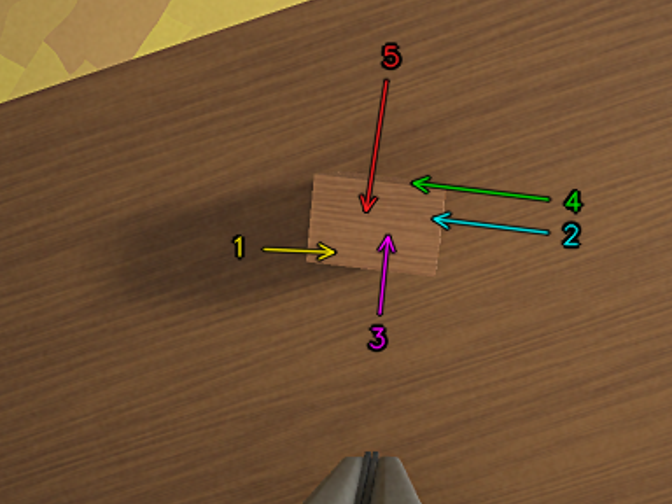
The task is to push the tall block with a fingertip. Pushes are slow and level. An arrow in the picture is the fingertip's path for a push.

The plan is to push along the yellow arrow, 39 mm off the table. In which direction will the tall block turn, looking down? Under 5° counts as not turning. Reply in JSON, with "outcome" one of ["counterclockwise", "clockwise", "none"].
{"outcome": "counterclockwise"}
